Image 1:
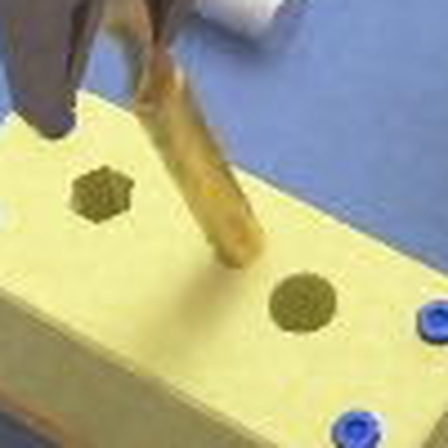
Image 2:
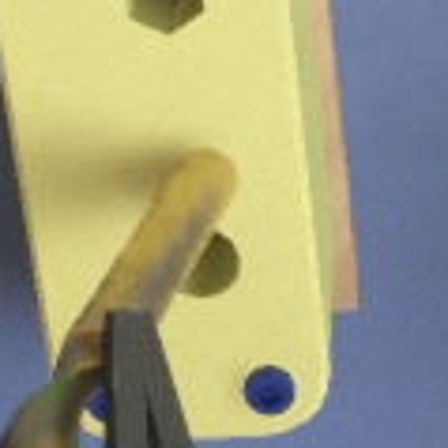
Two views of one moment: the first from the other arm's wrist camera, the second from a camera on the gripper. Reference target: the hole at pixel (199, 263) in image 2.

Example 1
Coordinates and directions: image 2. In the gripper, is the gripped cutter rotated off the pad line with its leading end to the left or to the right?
right
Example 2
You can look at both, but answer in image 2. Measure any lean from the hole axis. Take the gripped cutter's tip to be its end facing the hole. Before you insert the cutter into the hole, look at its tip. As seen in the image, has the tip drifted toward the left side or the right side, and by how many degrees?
The right side, 10.2 degrees
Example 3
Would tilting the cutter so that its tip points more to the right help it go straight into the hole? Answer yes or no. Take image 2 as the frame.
no
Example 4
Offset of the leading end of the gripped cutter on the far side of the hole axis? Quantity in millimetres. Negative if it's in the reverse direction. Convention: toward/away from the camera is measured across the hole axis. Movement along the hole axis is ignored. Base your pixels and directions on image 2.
-9.1
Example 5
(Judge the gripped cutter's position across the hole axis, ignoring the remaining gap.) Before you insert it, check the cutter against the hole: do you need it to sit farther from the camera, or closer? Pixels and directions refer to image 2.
Farther
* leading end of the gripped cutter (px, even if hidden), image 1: (241, 245)
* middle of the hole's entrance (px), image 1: (302, 302)
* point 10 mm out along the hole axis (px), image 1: (293, 248)
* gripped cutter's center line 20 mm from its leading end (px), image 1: (191, 154)
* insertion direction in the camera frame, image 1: [0.15, 0.47, 0.87]
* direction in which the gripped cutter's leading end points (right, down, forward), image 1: [0.28, 0.35, 0.90]
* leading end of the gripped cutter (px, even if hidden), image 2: (209, 175)
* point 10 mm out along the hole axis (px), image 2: (191, 316)
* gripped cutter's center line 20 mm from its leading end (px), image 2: (147, 275)
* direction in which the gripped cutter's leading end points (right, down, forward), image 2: [0.32, -0.38, 0.87]
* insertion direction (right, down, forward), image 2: [0.14, -0.40, 0.90]
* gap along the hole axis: 0.9 mm
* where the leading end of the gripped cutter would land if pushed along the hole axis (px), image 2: (209, 171)
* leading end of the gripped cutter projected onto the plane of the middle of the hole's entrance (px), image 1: (241, 250)
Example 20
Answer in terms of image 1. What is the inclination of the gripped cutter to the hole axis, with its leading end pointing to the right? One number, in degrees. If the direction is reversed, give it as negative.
8.3
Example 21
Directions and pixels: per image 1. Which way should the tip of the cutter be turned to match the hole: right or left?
Left
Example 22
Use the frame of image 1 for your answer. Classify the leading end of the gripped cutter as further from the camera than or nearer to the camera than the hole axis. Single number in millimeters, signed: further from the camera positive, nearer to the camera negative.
7.6
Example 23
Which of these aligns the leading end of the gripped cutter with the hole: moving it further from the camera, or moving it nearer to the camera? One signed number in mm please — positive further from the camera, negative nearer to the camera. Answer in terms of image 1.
-7.6
